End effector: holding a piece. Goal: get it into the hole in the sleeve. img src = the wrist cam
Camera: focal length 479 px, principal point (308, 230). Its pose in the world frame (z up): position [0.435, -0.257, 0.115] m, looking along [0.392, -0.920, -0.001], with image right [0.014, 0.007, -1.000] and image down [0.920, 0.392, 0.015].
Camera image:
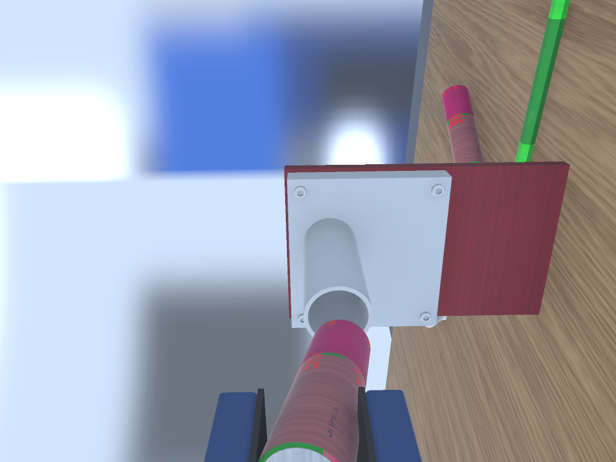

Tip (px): (341, 347)
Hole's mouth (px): (338, 316)
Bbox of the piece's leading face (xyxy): [312, 319, 370, 374]
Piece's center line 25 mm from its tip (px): (330, 385)
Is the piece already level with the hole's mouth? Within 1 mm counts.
No
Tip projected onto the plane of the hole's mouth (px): (338, 328)
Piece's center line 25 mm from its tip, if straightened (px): (347, 405)
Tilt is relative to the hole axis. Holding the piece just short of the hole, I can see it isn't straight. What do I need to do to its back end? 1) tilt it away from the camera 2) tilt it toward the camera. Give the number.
1
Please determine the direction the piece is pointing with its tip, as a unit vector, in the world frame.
[0.24, -0.95, -0.18]
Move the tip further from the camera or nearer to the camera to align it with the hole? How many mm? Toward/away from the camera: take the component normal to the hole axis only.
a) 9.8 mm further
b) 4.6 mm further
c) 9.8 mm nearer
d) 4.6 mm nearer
d
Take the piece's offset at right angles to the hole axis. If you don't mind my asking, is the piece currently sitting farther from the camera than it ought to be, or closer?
farther
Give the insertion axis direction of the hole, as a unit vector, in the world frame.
[0.00, -1.00, 0.00]
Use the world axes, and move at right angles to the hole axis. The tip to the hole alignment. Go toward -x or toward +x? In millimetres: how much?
4.6 mm -x
